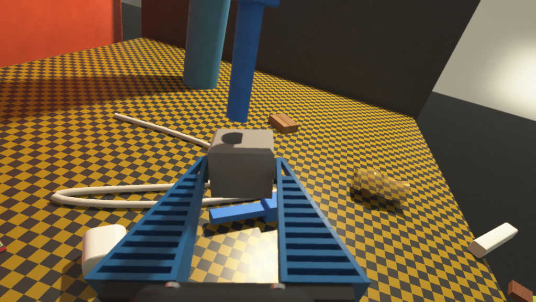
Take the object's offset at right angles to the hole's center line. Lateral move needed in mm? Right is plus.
-3.3 mm
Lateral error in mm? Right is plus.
3.3 mm
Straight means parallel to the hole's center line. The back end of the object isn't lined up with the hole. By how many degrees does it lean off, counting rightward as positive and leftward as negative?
+8°
